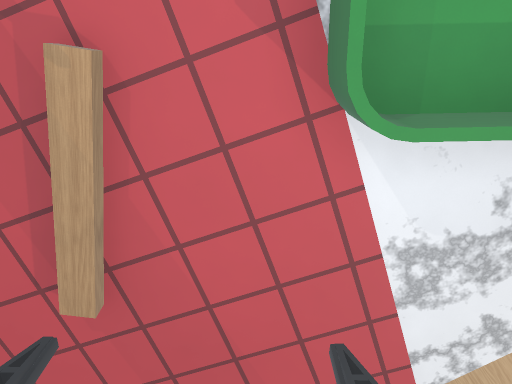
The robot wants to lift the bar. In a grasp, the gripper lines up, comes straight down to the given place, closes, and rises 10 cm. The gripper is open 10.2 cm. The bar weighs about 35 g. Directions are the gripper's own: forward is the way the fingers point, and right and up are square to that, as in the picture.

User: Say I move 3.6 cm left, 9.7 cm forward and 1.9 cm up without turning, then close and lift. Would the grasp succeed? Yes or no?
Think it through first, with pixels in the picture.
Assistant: Open fingertips: [74, 194] and [242, 199]
Their height above the table: 0.6 cm
Way in: a finger hits the bar at [66, 202].
Answer: No

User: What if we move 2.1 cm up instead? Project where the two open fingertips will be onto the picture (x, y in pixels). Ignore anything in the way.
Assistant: [48, 295] and [335, 303]

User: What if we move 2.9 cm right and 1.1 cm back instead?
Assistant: [127, 366] and [417, 373]
